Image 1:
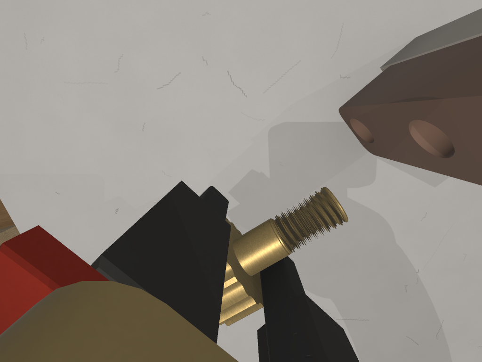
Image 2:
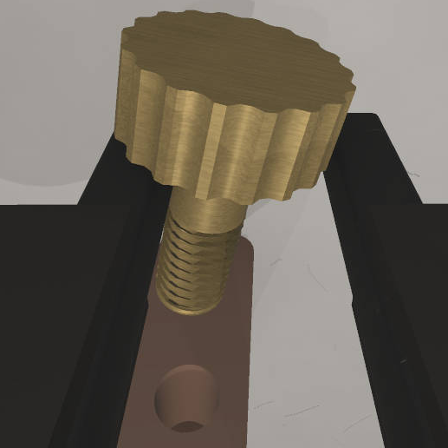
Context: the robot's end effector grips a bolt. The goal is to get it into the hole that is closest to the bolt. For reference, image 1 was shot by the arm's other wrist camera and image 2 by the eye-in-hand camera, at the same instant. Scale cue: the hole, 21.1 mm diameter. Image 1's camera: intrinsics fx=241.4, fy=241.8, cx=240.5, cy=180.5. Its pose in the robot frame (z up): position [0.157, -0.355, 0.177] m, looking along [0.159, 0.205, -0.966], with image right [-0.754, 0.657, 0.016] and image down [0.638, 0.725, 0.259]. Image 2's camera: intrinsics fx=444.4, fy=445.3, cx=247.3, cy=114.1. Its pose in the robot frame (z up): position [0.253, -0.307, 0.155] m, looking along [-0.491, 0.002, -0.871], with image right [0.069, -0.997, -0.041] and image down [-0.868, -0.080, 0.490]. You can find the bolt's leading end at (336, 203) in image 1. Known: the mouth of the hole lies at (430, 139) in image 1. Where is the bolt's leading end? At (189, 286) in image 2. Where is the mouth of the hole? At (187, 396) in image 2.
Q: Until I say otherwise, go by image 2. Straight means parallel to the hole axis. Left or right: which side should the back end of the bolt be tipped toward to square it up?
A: Left
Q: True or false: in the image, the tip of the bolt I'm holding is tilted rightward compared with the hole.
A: False
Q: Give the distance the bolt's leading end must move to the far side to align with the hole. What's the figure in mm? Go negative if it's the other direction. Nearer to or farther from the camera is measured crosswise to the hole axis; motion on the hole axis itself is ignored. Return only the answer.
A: -5.1
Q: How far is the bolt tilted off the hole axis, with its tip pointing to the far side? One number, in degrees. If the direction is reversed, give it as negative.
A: 1.1
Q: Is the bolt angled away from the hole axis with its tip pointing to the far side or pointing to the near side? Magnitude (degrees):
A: Far side, 1.1°
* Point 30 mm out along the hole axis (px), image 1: (370, 184)
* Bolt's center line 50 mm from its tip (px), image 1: (247, 254)
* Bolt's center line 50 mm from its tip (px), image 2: (222, 140)
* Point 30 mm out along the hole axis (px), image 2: (187, 338)
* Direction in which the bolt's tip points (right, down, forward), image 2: [-0.21, 0.85, 0.48]
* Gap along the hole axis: 46.2 mm
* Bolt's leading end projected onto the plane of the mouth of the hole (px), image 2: (189, 380)
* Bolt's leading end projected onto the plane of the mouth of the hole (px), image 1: (421, 138)
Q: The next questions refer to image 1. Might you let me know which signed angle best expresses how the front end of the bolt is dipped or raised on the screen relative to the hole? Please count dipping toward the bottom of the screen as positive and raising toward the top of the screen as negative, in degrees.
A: +7.2°
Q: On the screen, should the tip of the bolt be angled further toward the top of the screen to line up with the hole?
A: Yes
